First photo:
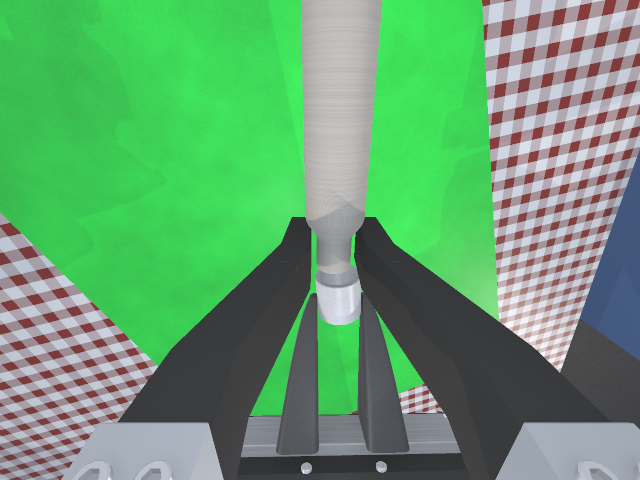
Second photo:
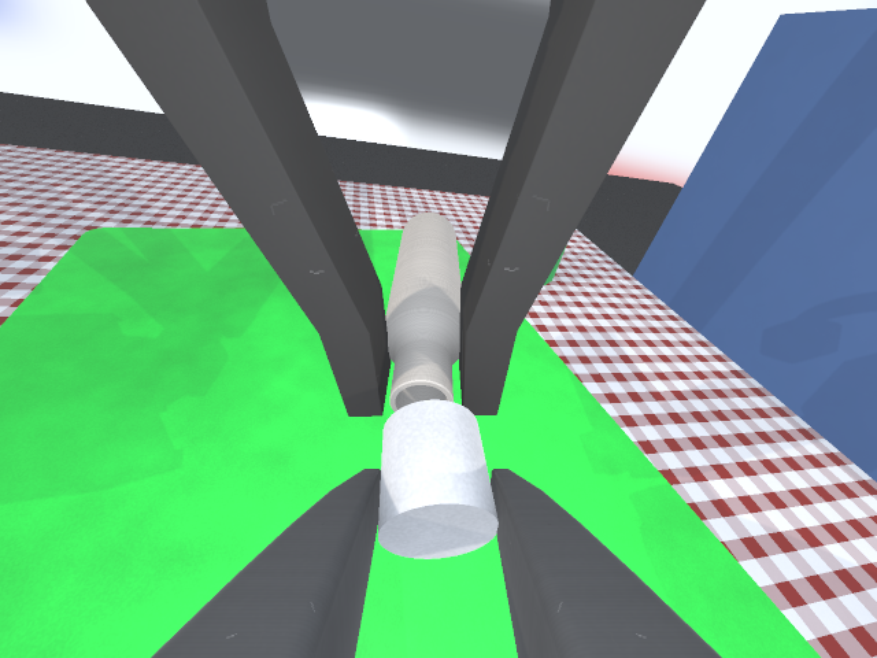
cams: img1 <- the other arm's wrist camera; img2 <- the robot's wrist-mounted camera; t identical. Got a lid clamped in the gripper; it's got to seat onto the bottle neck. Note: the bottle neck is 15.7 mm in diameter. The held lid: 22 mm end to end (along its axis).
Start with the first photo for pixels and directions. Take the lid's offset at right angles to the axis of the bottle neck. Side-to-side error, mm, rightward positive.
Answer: 2.2 mm

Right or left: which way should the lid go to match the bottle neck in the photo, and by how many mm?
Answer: Left, 2.2 mm

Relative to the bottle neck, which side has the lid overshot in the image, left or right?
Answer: Right

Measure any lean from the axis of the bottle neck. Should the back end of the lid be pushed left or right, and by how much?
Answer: Left, 5°

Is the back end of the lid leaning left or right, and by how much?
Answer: Right, 5°

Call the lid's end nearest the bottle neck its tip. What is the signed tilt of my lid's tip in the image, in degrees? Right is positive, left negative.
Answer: -5°

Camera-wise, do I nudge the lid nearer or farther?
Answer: nearer

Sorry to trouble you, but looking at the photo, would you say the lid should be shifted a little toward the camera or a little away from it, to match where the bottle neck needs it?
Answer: toward
